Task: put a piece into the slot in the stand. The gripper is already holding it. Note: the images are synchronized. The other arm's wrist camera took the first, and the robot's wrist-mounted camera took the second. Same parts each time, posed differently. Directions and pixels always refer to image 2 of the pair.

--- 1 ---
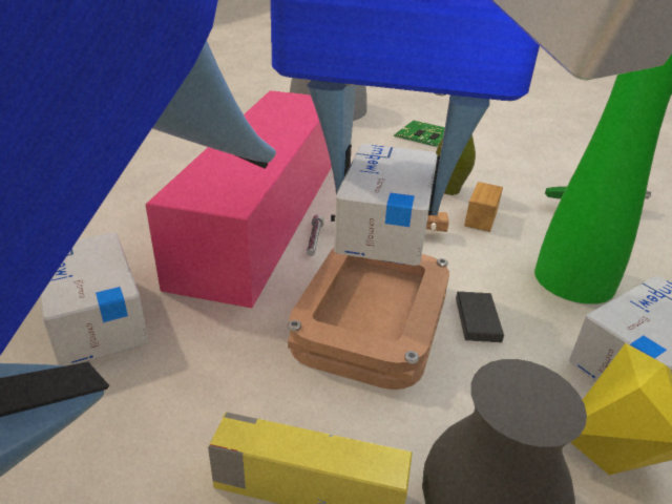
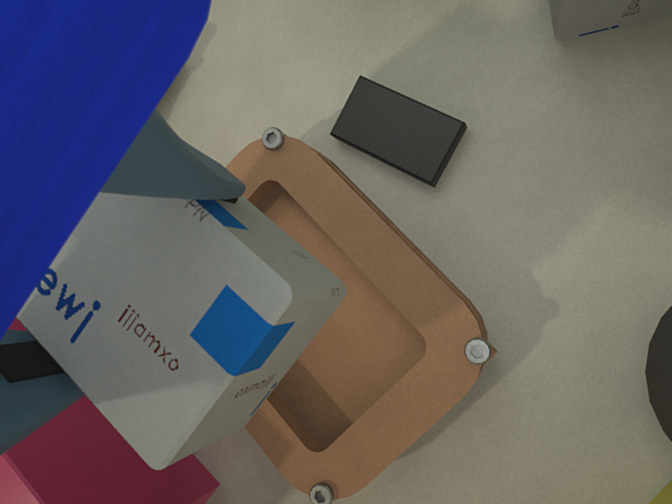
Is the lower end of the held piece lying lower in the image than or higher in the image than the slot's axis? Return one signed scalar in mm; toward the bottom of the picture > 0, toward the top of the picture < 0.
-10
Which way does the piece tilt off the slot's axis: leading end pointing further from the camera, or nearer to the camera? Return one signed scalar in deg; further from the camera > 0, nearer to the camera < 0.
0
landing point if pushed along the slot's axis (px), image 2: [258, 273]

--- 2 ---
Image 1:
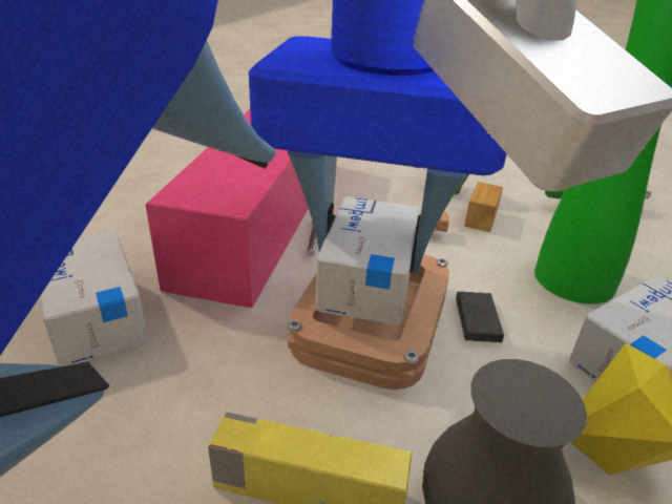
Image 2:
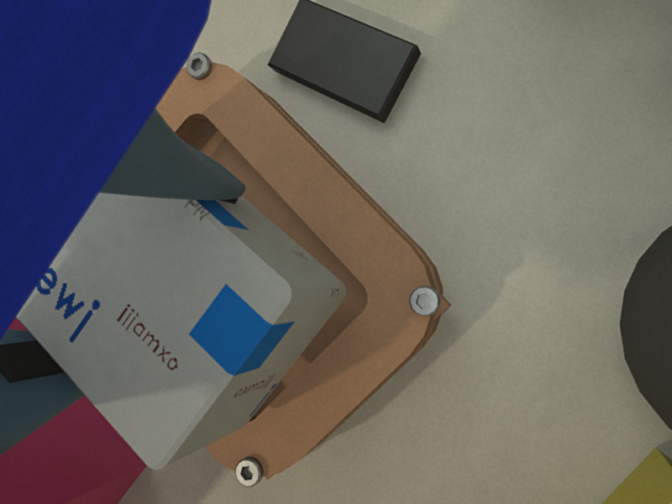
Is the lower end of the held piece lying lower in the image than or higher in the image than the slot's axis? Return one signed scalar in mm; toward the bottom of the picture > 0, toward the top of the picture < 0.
2
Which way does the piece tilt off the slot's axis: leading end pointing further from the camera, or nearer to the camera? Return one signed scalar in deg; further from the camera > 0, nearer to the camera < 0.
0
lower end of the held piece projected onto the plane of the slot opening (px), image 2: [212, 272]
